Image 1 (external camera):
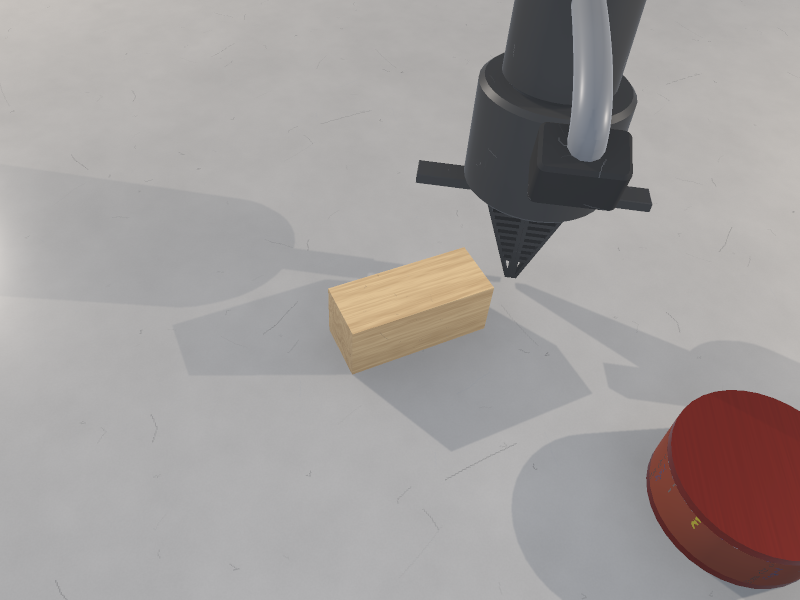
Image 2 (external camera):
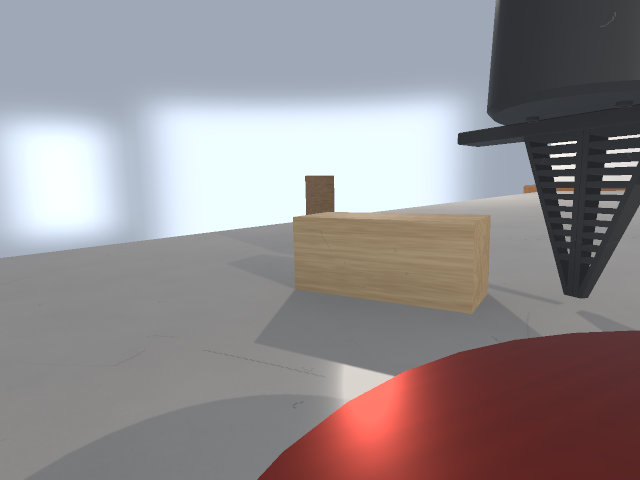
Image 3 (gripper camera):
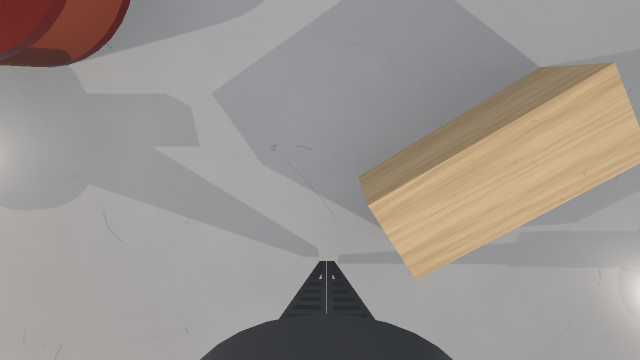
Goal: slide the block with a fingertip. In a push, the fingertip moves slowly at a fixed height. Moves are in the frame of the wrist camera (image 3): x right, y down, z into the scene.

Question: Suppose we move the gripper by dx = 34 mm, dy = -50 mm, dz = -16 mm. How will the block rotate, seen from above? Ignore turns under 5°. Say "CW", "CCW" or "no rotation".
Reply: CW

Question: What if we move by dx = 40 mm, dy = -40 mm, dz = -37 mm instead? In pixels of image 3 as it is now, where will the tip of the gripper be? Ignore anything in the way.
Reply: (441, 178)

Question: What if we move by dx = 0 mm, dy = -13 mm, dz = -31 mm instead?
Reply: (328, 252)
